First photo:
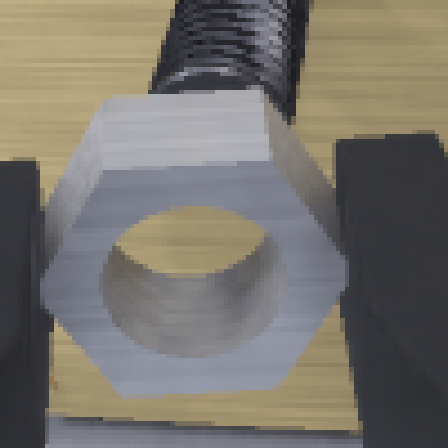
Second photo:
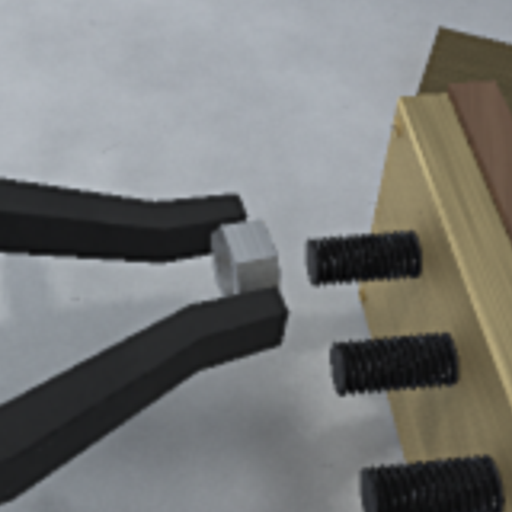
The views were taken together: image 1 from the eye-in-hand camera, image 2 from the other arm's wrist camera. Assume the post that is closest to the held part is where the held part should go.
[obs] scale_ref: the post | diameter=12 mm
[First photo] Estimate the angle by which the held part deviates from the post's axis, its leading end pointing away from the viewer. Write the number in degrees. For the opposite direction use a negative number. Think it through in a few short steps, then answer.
Leading end at (189, 204)
10 mm back along its center line: (194, 282)
If it were straight, that would be at (169, 290)
The difference has a component of 11.3 px toward the viewer
At about 11.08 px/mm, that's 11.3 / 11.08 = 1.0 mm
Its rear end leans asin(1.0 / 10) = 6° that way, so its leading end points away from the viewer
Answer: 6

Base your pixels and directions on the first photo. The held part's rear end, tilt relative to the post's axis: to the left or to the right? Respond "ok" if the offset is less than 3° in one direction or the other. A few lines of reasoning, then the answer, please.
Leading end at (189, 204)
10 mm back along its center line: (194, 282)
If it were straight, that would be at (169, 290)
The difference has a component of 22.8 px to the right
At about 14.51 px/mm, that's 22.8 / 14.51 = 1.6 mm
Its rear end leans asin(1.6 / 10) = 9° that way, so its leading end points to the left
Answer: right

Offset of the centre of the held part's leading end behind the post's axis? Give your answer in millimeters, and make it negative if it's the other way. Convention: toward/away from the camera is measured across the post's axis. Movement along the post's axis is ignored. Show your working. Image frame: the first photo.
The first photo: leading end at (189, 204), post at (215, 130)
The second photo: leading end at (265, 262), post at (310, 262)
Let g be the gap along the axis, d the offset away from the first photo's camera, and s the offset to the right in the first photo
s ≈ -0.6 mm
In the first photo it looks 5.7 mm out along the axis: 0.57 g + 0.82 d = 5.7
In the second photo it looks 10.5 mm out along the axis: 0.98 g + 0.17 d - 0.07 s = 10.5
Solving: g = 10.8 mm, d = -0.5 mm
Answer: -0.5
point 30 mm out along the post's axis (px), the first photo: (155, 387)
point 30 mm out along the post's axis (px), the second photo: (184, 272)
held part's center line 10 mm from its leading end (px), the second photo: (225, 270)
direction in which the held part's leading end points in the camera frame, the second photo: [0.95, -0.13, 0.27]
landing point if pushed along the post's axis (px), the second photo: (310, 259)
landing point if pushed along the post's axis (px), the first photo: (208, 124)
